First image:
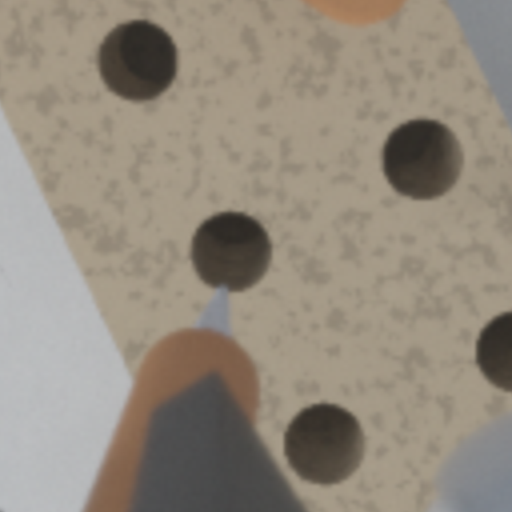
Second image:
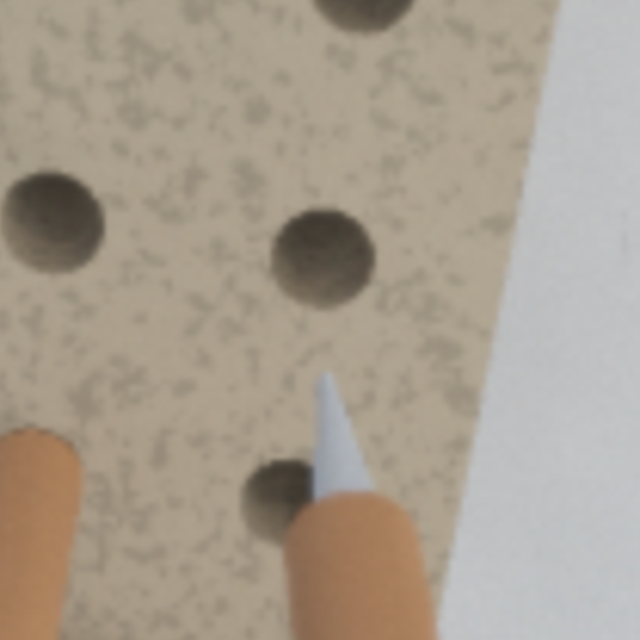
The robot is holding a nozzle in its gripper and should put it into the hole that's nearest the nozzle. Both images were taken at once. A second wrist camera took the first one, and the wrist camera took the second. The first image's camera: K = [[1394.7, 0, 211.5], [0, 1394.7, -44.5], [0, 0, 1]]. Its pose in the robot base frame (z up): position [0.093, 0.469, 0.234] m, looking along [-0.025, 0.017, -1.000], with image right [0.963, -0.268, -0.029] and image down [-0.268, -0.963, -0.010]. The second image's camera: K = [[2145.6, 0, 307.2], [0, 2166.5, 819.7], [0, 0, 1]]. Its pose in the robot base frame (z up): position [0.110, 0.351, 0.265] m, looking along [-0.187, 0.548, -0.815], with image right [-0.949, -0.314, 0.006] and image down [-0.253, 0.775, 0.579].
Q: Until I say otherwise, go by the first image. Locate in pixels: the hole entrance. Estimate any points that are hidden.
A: x=231, y=251
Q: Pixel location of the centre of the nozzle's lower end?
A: x=222, y=292
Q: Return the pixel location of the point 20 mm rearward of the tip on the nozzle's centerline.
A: x=210, y=341
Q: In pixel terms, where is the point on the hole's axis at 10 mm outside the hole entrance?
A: x=229, y=267
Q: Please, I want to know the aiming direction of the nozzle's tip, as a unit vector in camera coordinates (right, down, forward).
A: [0.07, -0.02, 1.00]
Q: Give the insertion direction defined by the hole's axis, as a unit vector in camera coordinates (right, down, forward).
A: [0.03, 0.01, 1.00]
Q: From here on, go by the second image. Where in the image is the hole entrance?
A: x=322, y=259
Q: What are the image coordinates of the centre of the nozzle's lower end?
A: x=325, y=379
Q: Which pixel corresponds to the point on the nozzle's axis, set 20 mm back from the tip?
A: x=339, y=471
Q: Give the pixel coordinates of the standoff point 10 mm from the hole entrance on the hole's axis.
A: x=323, y=294
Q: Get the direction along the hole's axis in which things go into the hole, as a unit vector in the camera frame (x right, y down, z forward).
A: [-0.01, -0.58, 0.82]
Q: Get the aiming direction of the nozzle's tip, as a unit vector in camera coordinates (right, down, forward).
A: [-0.06, -0.58, 0.81]
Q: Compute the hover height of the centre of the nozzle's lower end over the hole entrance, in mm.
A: 28.6
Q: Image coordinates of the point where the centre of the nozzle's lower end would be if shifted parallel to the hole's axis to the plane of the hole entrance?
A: x=321, y=269
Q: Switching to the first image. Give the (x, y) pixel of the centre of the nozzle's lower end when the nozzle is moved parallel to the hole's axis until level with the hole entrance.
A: x=226, y=244
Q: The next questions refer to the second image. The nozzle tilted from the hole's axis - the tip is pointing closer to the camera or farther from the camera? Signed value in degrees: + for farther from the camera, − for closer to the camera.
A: 0
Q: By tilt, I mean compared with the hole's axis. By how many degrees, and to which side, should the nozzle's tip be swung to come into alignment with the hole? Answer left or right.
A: 3 degrees, right
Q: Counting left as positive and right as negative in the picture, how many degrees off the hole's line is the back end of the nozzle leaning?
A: -3°
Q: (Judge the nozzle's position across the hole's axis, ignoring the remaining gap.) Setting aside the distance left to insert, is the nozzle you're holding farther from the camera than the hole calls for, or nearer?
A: Farther
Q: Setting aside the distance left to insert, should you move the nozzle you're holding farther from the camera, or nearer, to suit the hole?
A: Nearer
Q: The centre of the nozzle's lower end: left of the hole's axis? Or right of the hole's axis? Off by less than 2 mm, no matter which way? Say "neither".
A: neither
